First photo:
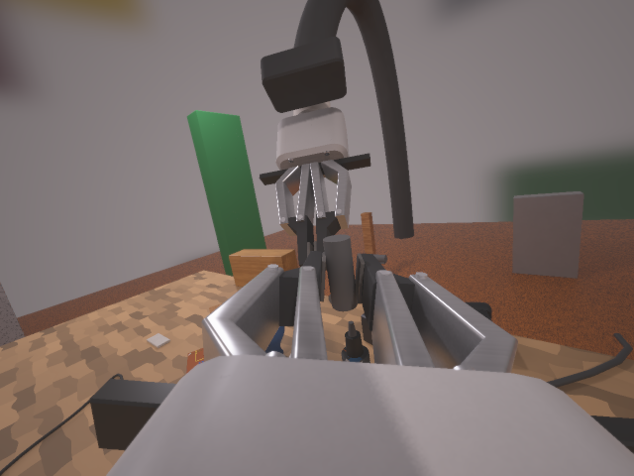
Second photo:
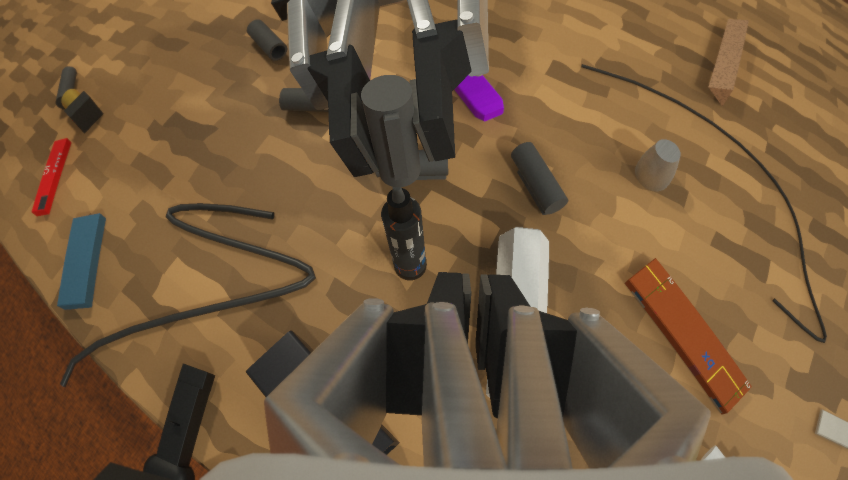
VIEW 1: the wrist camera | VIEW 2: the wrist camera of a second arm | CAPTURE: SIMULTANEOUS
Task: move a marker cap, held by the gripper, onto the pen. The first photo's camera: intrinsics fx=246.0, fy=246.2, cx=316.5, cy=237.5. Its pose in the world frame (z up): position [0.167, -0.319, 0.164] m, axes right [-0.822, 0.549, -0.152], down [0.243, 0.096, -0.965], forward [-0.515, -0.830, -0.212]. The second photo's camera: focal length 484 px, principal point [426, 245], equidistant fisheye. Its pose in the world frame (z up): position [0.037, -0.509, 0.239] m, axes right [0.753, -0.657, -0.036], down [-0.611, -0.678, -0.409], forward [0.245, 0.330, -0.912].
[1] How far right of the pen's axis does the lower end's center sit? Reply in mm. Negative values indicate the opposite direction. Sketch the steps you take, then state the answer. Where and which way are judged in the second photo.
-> Lower end at [399, 170], pen at [396, 187]
Gap along the axis ≈ 11.7 mm
Pushed straight on, it lands at [402, 187]
Its miss has a component of 5.6 px right
Scale that way ≈ 2.61 px/mm
Offset = 5.6 / 2.61 = 2.1 mm
So: 2.1

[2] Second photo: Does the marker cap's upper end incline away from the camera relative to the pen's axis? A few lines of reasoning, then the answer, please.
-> If it were straight, the marker cap would be seen about 33° from end-on
It's seen about 35° from end-on
Its upper end leans 35 - 33 = 2° away from the camera, so its lower end points towards the camera
So: Yes
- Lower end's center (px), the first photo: [344, 304]
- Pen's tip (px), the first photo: [350, 322]
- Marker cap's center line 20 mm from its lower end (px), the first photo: [340, 273]
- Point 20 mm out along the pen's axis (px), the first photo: [346, 291]
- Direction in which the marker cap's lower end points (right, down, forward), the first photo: [0.14, 0.96, 0.24]
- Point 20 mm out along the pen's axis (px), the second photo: [391, 157]
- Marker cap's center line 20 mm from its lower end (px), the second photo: [393, 136]
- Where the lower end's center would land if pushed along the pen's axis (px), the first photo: [347, 322]
